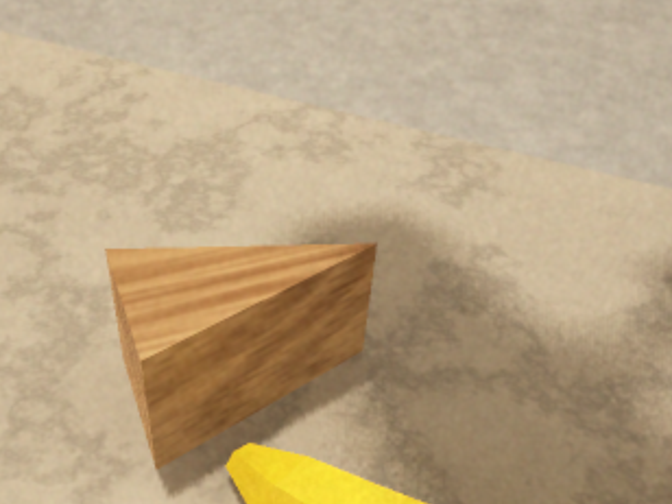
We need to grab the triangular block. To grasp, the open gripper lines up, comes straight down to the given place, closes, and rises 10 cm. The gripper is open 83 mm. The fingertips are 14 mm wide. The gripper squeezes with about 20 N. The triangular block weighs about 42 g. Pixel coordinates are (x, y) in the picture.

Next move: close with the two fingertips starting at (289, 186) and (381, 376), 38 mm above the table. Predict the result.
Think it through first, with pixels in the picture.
Way in: clear.
The fingers overlap it by 6 mm from their tips.
Width at the pads: 12 mm
Once gripped, the pads press on it about 15° from head-on.
Weight: about 42 g
Center of mass: (214, 338), 34 mm horizontally from the middle of where it's gripped
The pads can hold that.
Answer: It's held firmly, and lifts cleanly.
